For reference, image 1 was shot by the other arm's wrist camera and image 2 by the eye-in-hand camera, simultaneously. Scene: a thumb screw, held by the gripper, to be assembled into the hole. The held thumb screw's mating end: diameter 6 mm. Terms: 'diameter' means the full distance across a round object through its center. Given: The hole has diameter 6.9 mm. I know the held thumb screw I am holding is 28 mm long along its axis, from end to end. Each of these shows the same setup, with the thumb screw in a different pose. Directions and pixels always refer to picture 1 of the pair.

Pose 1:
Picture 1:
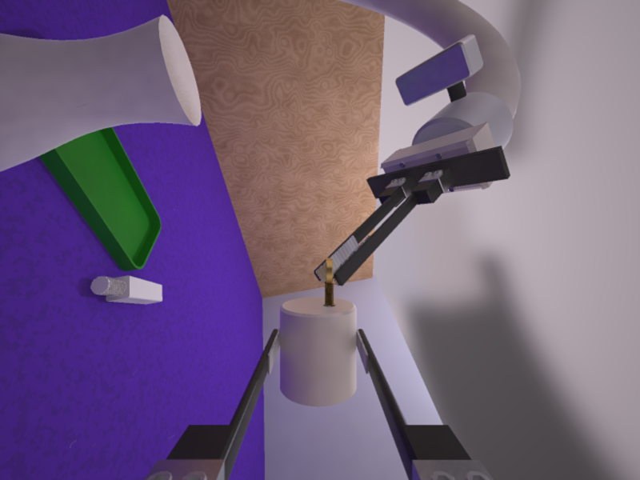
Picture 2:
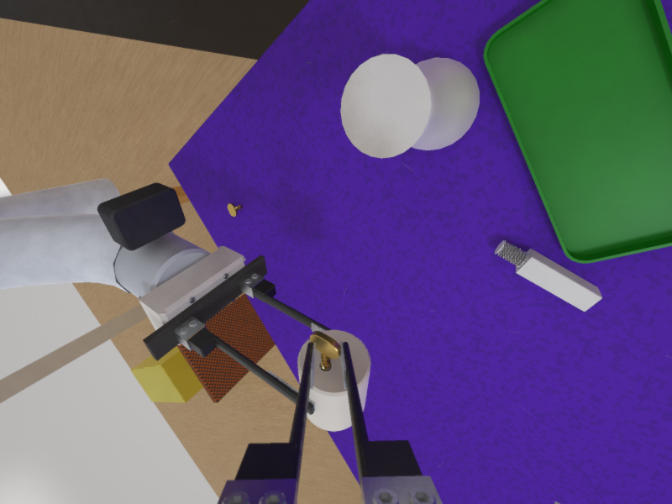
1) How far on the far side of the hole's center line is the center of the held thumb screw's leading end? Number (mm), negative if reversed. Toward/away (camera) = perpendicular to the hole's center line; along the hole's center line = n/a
0
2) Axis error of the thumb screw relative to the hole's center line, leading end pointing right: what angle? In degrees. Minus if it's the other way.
0
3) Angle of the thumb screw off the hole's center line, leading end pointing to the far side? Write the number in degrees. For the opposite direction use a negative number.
0
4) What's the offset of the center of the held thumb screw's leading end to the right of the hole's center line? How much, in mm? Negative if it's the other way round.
0
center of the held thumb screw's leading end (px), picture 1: (329, 304)
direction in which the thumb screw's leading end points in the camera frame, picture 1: [0.00, 1.00, -0.01]

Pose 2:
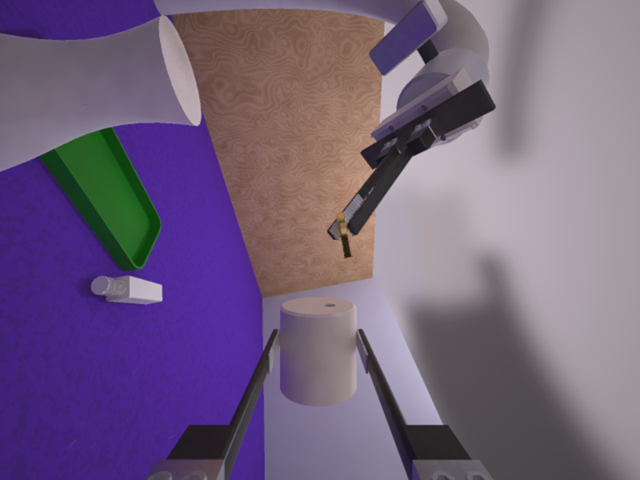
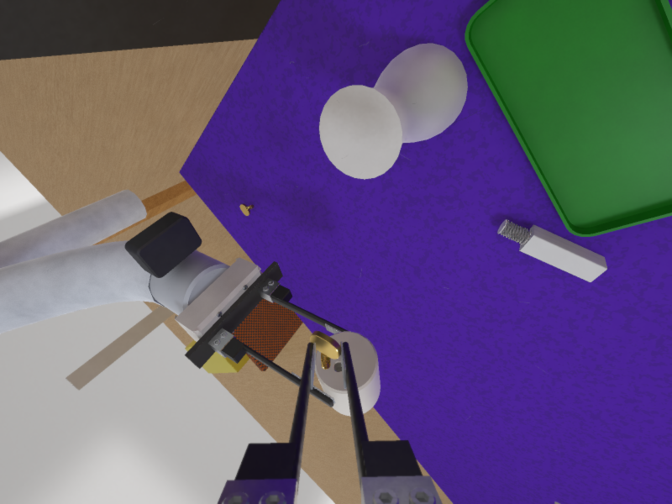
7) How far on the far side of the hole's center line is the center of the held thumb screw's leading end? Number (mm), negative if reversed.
3
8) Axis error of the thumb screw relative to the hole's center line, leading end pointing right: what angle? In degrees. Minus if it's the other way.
11
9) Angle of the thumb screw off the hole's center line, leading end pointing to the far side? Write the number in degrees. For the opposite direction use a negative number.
-3
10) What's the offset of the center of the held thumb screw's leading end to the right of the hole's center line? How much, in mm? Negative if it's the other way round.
12
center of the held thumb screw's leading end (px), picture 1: (348, 257)
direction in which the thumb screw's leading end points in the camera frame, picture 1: [0.19, 0.98, -0.07]

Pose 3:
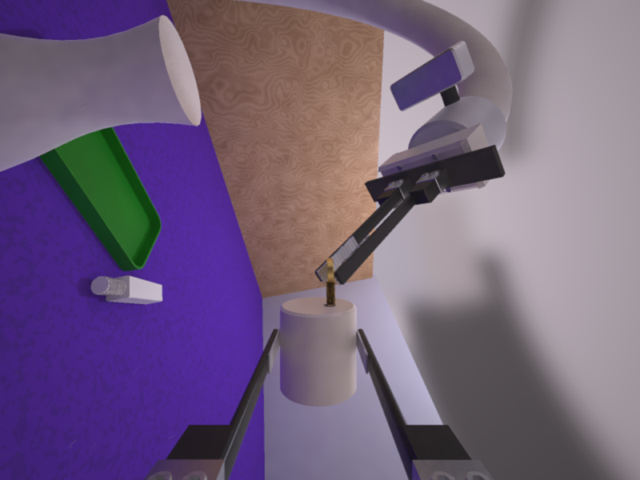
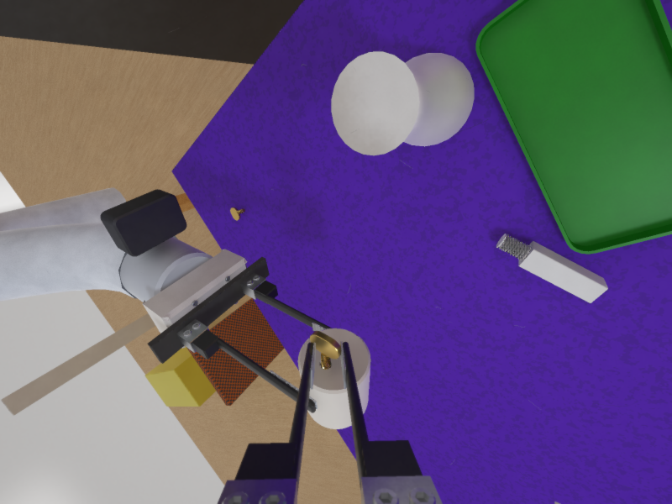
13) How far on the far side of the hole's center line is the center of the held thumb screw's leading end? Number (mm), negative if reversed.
1
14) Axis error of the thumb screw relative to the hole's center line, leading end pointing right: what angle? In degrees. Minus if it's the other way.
1
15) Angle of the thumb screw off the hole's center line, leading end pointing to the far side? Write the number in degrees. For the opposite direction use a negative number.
-2
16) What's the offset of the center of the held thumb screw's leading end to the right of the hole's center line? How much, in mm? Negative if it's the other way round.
1
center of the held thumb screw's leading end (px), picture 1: (330, 304)
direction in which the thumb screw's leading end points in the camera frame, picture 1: [0.02, 1.00, -0.05]

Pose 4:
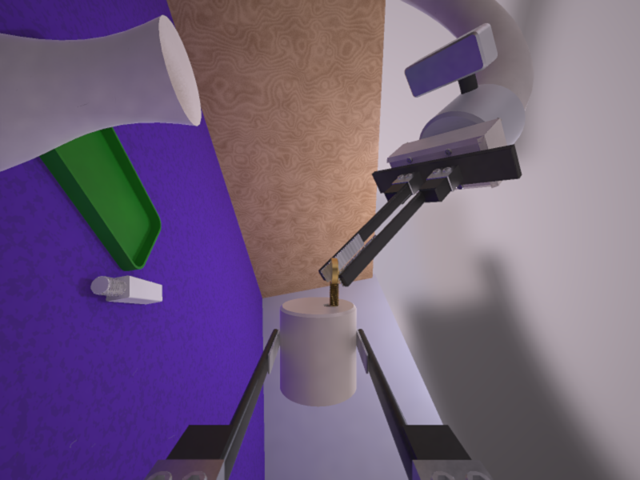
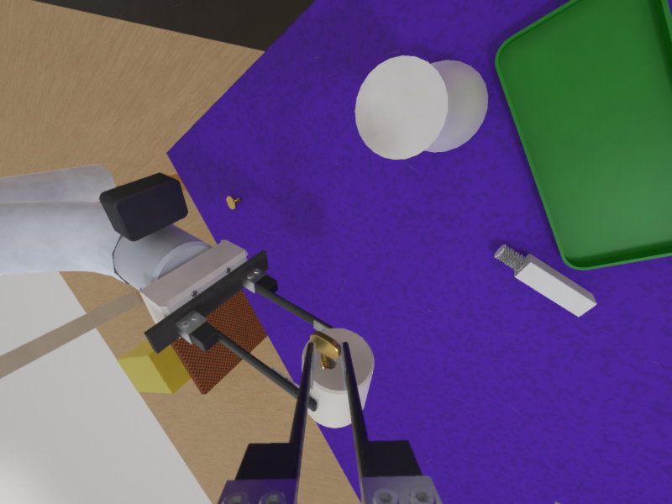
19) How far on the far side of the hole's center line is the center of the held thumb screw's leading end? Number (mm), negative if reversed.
-1
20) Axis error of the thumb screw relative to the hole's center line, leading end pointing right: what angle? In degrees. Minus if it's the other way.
-1
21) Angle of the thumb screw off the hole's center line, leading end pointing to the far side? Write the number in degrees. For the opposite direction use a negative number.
3
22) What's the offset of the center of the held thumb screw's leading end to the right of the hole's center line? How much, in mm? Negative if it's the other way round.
3
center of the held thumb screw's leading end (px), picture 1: (333, 305)
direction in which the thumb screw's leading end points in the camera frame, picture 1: [-0.01, 1.00, 0.04]

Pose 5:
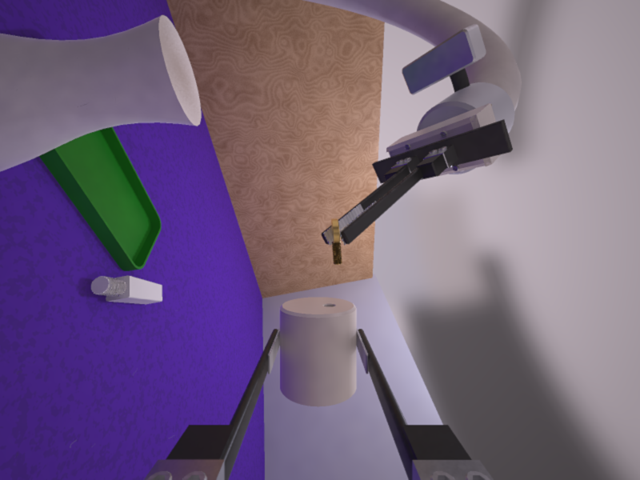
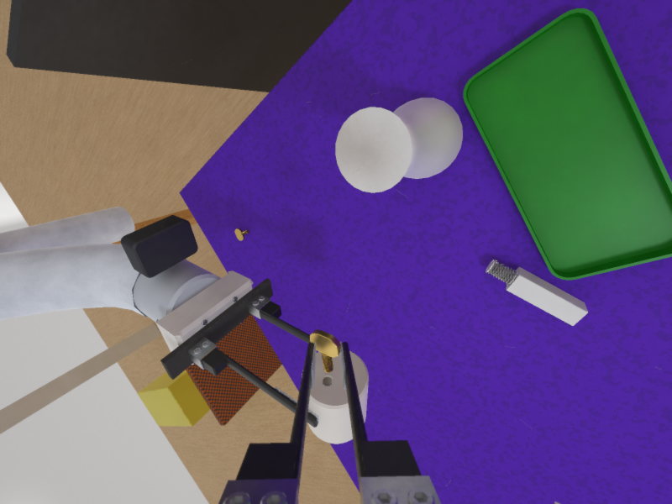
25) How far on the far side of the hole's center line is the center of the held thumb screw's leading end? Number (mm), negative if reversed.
6
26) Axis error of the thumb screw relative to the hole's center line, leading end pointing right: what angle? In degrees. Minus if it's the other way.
4
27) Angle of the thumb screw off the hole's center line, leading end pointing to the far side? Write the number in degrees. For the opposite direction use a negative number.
8
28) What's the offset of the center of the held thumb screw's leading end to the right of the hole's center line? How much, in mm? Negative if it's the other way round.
5
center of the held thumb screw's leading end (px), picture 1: (337, 263)
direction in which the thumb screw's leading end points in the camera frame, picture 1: [0.08, 0.99, 0.12]

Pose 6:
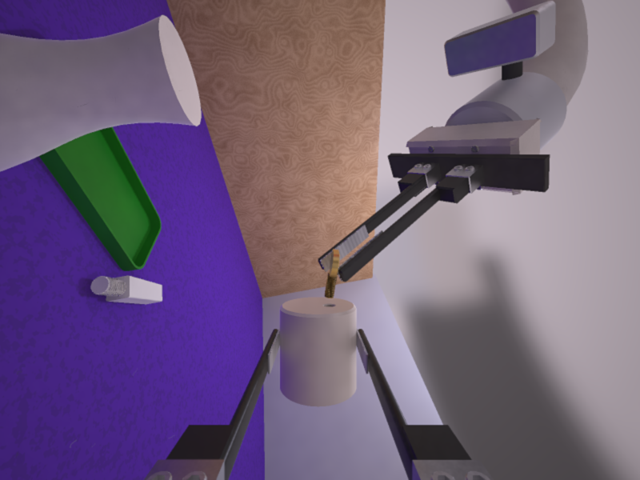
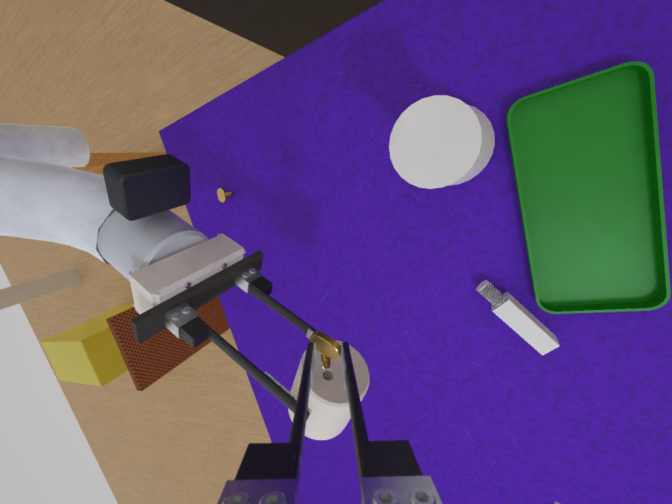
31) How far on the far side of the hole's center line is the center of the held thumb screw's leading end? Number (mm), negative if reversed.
-4
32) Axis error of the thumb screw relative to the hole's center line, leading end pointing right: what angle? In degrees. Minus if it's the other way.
-9
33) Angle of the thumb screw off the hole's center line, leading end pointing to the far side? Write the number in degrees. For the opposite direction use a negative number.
11
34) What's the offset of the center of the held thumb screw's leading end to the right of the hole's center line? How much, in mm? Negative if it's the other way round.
0
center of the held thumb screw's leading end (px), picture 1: (328, 296)
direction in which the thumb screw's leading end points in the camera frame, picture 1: [-0.14, 0.97, 0.18]
